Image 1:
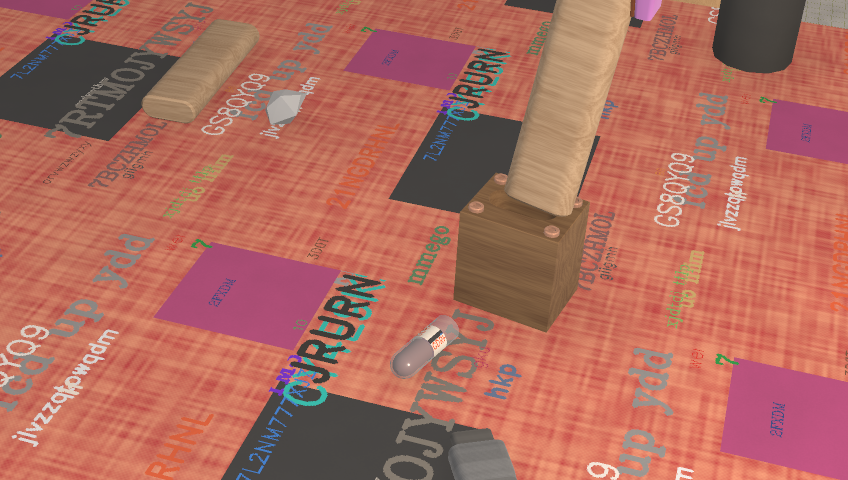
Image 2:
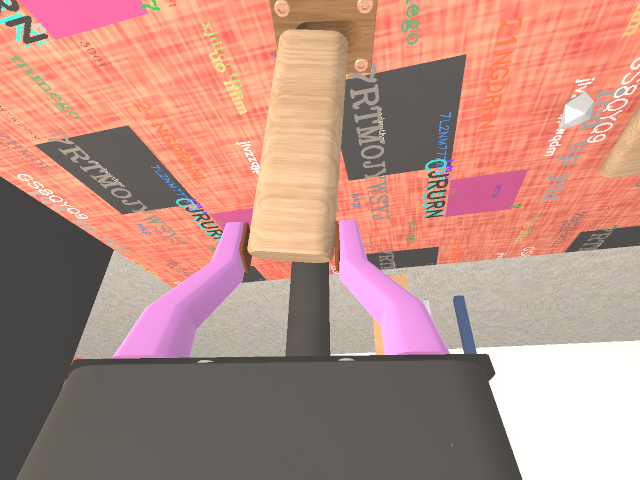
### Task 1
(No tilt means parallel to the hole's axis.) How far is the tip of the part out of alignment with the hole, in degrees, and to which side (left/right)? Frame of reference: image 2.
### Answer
4.0 degrees, right
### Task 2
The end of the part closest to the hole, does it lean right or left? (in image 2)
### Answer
It leans right.
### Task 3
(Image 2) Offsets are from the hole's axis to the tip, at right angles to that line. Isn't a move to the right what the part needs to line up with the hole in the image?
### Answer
Yes
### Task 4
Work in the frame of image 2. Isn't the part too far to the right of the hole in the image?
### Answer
No
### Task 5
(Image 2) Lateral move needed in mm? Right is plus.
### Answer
6.6 mm
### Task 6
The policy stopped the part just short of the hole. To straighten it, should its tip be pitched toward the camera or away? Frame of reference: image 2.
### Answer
Its tip should be pitched away from the camera.
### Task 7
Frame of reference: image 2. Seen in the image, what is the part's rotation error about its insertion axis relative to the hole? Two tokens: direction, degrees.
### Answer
clockwise 1.5
